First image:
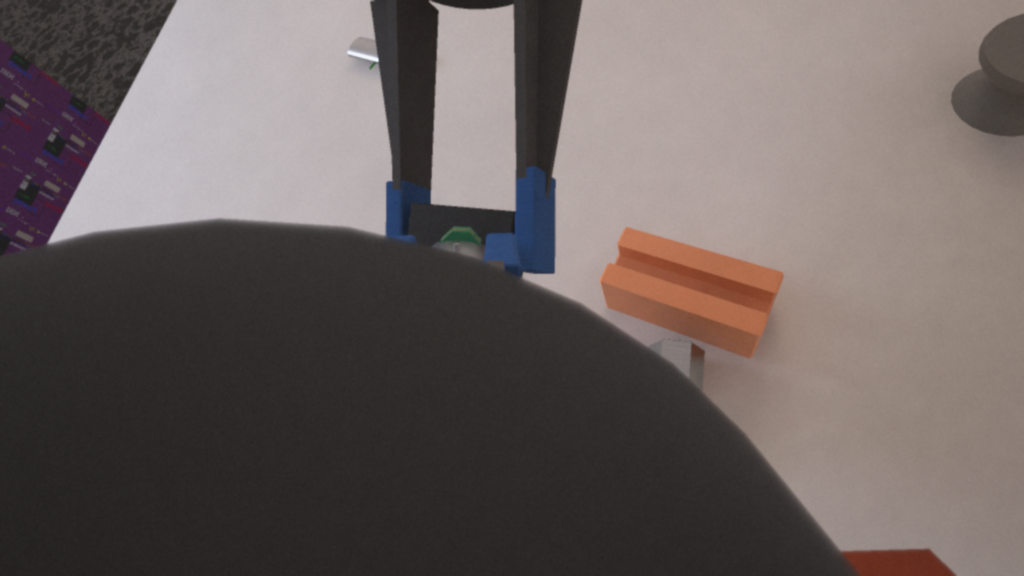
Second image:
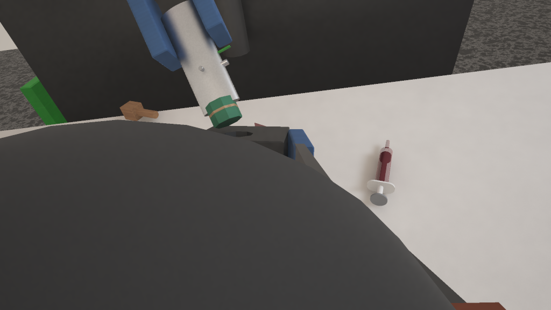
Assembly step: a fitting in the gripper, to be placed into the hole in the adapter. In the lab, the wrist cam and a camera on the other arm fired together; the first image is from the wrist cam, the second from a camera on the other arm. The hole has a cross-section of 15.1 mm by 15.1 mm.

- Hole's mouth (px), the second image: [238, 133]
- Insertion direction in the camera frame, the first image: [0.41, 0.00, 0.91]
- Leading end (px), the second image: [228, 122]
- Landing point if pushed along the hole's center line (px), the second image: [229, 134]
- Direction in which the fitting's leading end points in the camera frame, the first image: [-0.02, -0.30, 0.96]
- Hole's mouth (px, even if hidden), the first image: [459, 248]
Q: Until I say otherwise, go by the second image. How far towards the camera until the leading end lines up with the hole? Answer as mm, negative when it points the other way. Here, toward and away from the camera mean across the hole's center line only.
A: 0.0
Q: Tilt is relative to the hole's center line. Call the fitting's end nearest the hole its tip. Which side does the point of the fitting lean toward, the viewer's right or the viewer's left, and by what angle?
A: The viewer's right, 22°
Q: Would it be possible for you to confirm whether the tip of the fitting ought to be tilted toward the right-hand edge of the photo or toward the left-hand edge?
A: It ought to be tilted toward the left-hand edge.
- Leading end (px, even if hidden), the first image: [461, 245]
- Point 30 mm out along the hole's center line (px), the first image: [416, 242]
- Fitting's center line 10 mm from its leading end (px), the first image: [460, 251]
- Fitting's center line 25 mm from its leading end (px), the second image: [209, 79]
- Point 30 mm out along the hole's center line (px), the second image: [236, 75]
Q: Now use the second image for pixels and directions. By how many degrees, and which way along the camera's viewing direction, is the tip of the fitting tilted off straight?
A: 21° toward the camera
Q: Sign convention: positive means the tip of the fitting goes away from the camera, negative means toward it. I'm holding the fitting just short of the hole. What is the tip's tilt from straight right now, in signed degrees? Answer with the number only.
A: -21
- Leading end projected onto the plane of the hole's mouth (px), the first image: [469, 246]
